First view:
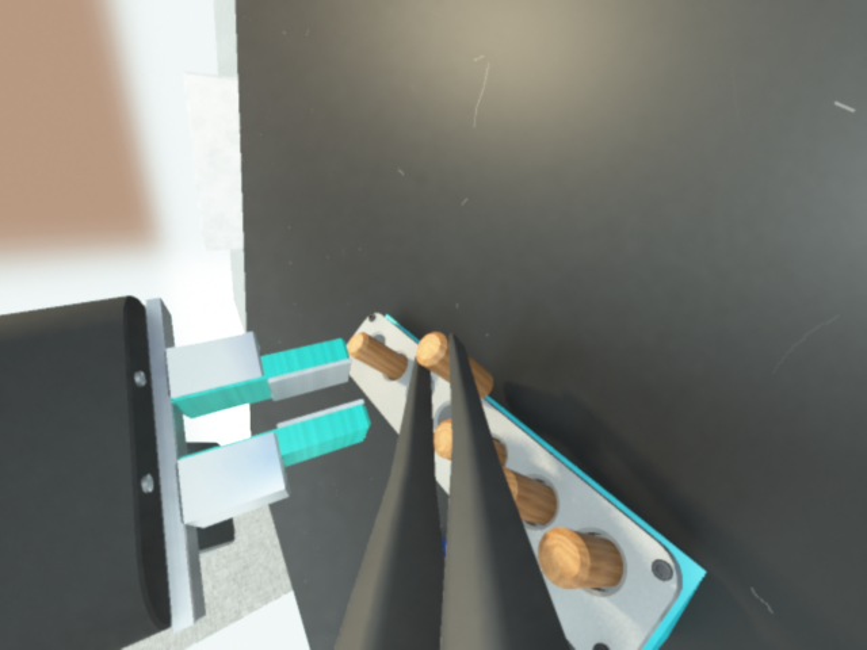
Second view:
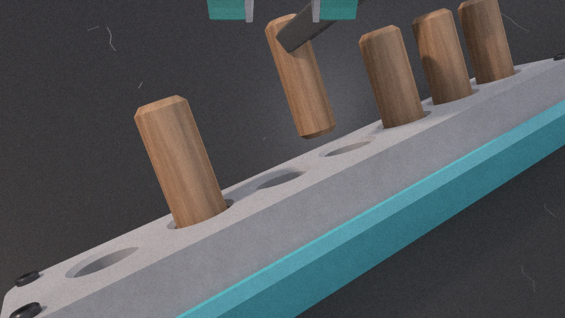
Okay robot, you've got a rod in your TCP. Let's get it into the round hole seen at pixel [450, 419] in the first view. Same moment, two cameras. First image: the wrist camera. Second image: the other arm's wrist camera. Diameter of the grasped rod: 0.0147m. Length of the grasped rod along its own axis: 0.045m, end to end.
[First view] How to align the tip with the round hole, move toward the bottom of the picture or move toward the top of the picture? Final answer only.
Down
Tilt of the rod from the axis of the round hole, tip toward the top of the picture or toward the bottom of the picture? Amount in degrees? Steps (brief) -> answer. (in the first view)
Tip at (480, 385)
30 mm back along its center line: (447, 361)
If it were straight, that would be at (445, 361)
The difference has a component of 1.5 px toward the top of the picture
At about 2.4 px/mm, that's 1.5 / 2.4 = 0.6 mm
Its rear end leans asin(0.6 / 30) = 1° that way, so its tip points toward the bottom of the picture
Answer: 1° down
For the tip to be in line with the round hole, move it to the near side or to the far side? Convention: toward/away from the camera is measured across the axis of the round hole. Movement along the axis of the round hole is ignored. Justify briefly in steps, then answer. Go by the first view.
The first view: tip at (480, 385), round hole at (450, 419)
The second view: tip at (319, 134), round hole at (346, 146)
Let g be the gap along the axis, d the offset away from the first view's camera, and s the offset downward in the first view
s ≈ -21.1 mm
In the first view it looks -6.3 mm out along the axis: 0.6 g + 0.8 d + 0.07 s = -6.3
In the second view it looks 7.3 mm out along the axis: 0.98 g - 0.13 d - 0.13 s = 7.3
Solving: g = 3.5 mm, d = -8.7 mm
Answer: Far side
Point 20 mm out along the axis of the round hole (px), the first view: (425, 407)
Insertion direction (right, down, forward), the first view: [0.58, 0.46, 0.68]
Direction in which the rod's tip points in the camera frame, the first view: [0.55, 0.47, 0.69]
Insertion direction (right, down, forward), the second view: [0.32, 0.93, 0.17]
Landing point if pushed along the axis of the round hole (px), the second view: (322, 143)
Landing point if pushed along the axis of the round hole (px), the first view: (484, 388)
